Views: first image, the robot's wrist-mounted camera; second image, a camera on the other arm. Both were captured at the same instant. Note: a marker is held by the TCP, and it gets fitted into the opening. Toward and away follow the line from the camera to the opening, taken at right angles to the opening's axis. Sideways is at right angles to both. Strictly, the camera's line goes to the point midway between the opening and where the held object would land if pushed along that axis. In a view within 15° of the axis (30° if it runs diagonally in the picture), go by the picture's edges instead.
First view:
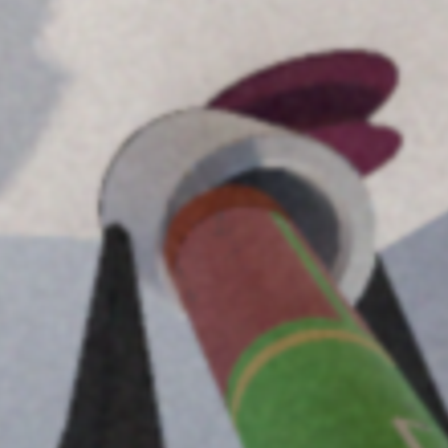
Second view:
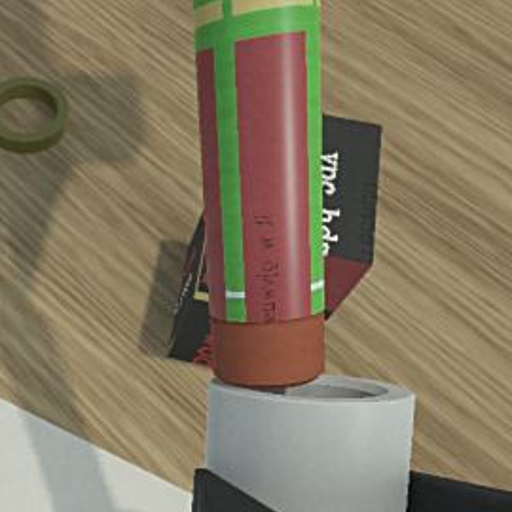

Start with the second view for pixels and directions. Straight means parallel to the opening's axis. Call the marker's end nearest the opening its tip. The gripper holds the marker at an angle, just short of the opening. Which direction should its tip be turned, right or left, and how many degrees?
Left, 4 degrees
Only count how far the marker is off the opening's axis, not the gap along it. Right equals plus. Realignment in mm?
6.0 mm
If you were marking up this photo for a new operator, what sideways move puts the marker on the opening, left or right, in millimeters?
Right, 6.0 mm
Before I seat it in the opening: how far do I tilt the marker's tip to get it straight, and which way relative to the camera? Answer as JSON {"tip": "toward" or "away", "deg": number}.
{"tip": "toward", "deg": 9}
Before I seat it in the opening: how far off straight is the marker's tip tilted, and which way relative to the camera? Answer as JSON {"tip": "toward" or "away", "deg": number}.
{"tip": "away", "deg": 9}
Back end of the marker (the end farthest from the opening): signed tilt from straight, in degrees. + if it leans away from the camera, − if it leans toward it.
-9°
